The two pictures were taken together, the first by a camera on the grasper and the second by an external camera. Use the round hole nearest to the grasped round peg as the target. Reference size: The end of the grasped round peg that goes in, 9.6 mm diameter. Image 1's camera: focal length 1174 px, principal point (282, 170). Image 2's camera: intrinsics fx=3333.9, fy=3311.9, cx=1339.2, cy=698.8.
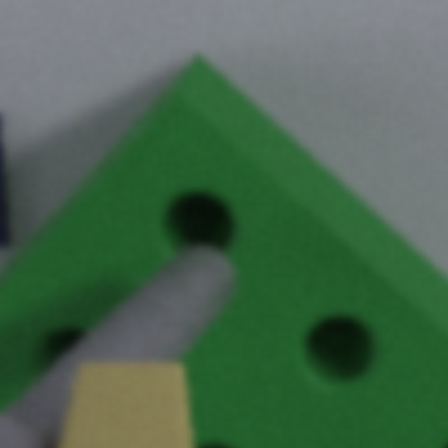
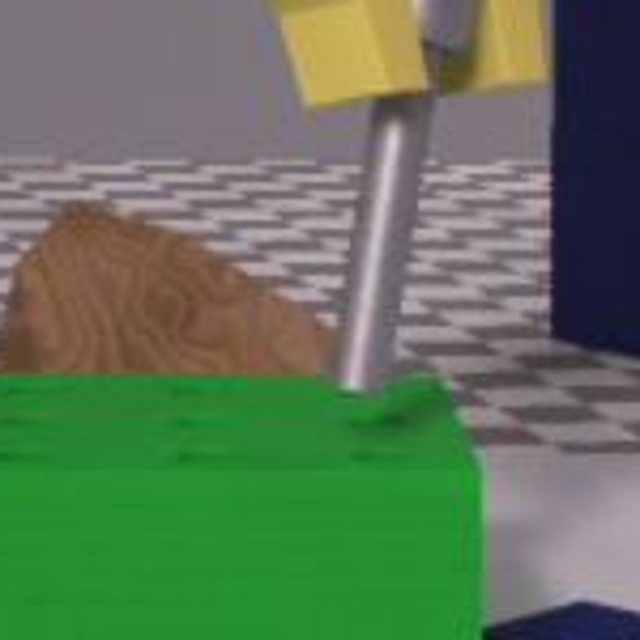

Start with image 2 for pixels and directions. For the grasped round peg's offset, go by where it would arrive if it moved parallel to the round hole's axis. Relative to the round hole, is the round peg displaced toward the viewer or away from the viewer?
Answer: Away from the viewer
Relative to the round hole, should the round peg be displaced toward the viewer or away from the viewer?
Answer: Toward the viewer
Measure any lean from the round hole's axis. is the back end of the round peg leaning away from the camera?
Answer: yes
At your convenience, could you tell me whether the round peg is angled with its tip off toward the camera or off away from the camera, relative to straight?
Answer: Toward
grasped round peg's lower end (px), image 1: (201, 279)
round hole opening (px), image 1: (197, 230)
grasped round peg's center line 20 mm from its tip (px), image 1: (147, 335)
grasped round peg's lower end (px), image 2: (356, 391)
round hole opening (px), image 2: (379, 453)
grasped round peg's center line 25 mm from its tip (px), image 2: (380, 241)
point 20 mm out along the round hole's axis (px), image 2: (378, 333)
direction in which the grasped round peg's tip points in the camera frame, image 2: [-0.17, 0.99, 0.03]
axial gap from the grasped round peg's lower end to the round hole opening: 0.99 cm
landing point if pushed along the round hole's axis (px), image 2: (356, 450)
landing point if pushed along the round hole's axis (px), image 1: (206, 257)
